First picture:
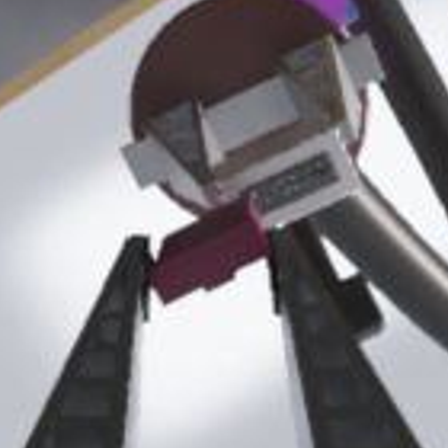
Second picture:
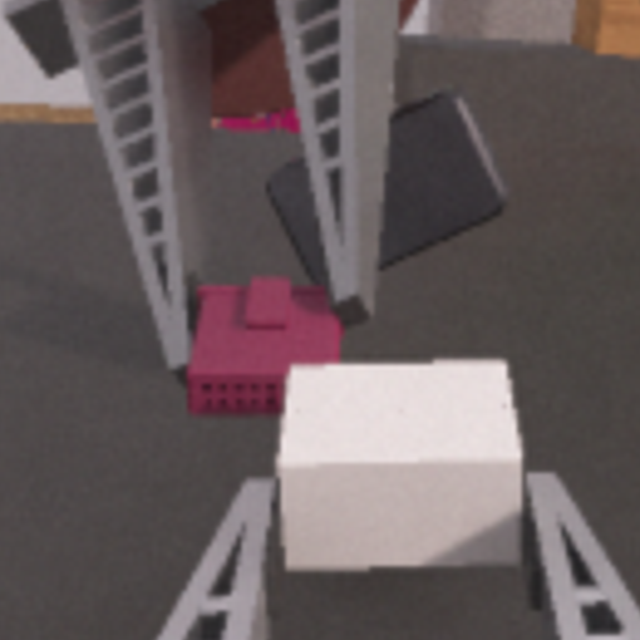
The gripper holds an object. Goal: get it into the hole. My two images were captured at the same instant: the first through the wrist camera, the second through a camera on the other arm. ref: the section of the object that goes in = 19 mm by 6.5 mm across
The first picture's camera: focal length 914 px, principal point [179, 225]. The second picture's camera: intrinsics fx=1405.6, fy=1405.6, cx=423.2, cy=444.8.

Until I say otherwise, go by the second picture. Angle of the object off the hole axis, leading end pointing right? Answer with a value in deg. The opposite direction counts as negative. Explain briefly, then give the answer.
Leading end at [262, 394]
20 mm back along its center line: [269, 331]
If it were straight, that would be at [273, 327]
The difference has a component of 3.3 px left
At about 7.25 px/mm, that's 3.3 / 7.25 = 0.5 mm
Its tail end leans asin(0.5 / 20) = 1° that way, so its leading end points right
Answer: +1

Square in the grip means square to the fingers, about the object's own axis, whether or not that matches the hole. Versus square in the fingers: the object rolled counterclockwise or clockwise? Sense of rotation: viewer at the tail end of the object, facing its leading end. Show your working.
Across its leading end, its midline runs from [186, 394] to [338, 394]
Square in the fingers, that would run from [195, 422] to [331, 365]
So it's rolled about 24° counterclockwise
Answer: Counterclockwise
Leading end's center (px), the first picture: [211, 228]
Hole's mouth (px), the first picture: [289, 185]
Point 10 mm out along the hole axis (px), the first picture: [294, 194]
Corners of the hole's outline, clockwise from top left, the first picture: [237, 190], [327, 148], [341, 180], [251, 221]
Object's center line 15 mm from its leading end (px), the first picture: [210, 246]
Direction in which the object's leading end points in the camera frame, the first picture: [0.06, -0.20, 0.98]
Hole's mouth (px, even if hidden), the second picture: [399, 411]
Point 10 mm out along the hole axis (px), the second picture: [398, 375]
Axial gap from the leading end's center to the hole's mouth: 4.5 mm
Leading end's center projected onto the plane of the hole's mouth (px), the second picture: [260, 411]
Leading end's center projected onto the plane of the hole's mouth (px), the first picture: [211, 223]
